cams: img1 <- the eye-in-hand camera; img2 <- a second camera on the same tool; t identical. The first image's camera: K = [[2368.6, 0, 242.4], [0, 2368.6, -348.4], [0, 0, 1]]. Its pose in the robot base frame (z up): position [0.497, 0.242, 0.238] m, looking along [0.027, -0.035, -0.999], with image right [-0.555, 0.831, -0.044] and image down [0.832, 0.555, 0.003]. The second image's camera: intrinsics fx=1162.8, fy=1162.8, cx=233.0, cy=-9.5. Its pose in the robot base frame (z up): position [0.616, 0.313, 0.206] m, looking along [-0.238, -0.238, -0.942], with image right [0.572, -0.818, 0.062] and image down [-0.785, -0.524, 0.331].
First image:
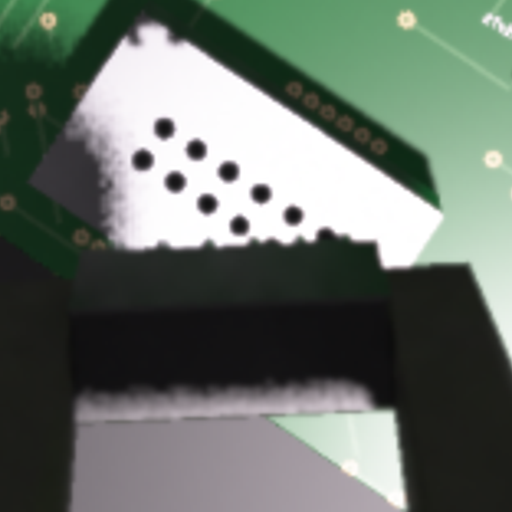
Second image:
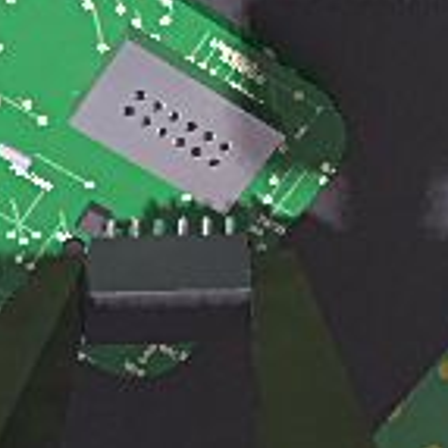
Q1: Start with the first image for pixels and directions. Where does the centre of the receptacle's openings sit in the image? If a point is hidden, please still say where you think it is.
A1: (234, 199)
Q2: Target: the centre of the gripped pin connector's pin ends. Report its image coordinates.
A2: (232, 266)
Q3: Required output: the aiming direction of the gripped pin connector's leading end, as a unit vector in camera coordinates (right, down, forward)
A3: [0.00, -0.03, 1.00]
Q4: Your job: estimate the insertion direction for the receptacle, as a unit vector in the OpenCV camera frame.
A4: [0.04, 0.00, 1.00]
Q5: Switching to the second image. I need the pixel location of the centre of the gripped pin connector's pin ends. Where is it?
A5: (172, 233)
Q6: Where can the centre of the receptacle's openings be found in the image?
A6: (177, 129)
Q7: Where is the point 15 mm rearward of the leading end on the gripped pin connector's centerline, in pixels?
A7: (168, 289)
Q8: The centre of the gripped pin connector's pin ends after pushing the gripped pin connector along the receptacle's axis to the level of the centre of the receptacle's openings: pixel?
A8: (169, 139)
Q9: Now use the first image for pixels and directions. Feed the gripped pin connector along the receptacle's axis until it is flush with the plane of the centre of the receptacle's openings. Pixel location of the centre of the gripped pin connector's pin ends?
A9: (248, 178)
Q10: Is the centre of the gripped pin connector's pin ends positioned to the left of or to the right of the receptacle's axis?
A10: Right
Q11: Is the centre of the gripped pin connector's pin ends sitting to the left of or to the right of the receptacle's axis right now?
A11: Right
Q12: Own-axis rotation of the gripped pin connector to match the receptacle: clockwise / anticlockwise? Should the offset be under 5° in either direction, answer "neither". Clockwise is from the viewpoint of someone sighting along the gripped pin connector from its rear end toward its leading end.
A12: Clockwise
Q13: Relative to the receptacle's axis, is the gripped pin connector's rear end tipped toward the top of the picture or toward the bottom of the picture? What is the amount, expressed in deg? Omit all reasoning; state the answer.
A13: 1.6° down
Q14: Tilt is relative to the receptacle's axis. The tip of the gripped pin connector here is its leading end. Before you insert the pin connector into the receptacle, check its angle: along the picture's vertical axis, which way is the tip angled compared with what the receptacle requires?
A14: Up
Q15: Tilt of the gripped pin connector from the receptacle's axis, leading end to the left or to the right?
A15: Left
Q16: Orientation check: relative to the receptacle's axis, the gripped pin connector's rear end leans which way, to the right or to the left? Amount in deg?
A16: 2.8° right
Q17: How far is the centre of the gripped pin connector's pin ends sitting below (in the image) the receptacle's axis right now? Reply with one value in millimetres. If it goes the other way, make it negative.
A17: -1.9
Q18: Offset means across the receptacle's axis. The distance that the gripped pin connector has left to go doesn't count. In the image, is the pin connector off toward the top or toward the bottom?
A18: Top
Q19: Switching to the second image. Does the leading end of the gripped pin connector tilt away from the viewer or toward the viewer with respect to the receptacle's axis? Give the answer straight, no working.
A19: Away
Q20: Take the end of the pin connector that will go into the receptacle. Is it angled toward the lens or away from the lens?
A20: Away from the lens
